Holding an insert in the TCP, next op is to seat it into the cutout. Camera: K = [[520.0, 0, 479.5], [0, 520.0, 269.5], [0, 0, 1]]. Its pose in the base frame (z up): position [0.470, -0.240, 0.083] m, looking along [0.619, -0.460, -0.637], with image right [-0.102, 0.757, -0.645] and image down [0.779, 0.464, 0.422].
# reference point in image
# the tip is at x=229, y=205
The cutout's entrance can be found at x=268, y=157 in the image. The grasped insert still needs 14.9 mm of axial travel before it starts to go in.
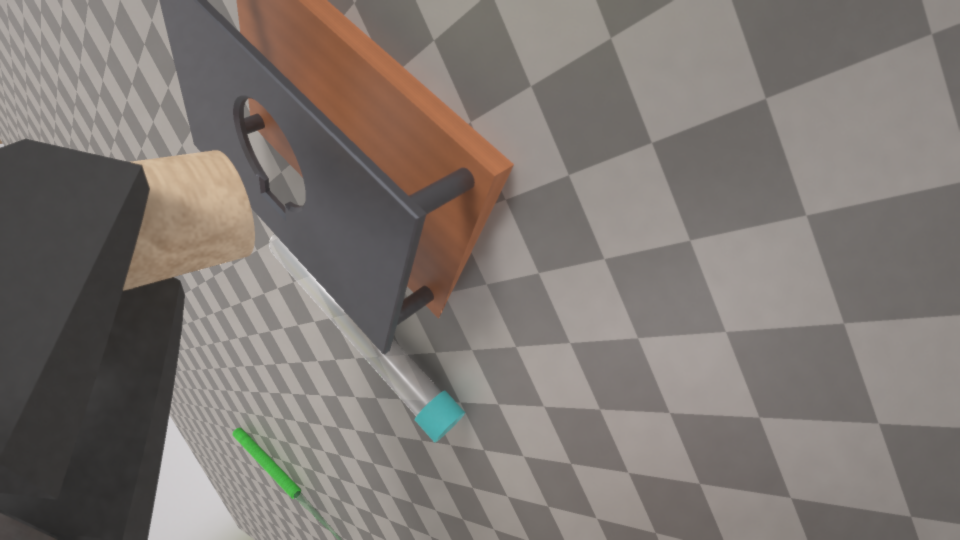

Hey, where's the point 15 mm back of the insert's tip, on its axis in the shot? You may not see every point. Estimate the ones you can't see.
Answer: x=157, y=219
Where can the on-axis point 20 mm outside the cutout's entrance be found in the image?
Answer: x=188, y=189
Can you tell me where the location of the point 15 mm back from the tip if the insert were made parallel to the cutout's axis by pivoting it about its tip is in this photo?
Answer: x=163, y=234
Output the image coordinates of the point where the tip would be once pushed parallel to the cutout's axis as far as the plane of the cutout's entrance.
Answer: x=287, y=180
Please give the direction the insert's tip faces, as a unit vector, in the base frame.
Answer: [0.10, 0.10, -0.99]
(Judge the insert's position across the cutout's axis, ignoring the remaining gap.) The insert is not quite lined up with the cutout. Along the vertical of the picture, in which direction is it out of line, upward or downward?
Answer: Downward
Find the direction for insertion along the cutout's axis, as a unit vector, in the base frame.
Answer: [-0.10, 0.03, -0.99]
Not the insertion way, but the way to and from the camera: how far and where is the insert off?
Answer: 3.9 mm too close to the camera
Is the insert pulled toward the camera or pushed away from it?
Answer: pulled
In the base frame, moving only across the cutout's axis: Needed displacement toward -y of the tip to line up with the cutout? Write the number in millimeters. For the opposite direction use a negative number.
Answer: 6.8
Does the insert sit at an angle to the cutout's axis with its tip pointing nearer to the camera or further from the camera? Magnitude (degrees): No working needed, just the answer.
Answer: Further, 3°
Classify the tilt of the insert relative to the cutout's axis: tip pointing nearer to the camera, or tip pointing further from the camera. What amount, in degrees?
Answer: Further, 3°
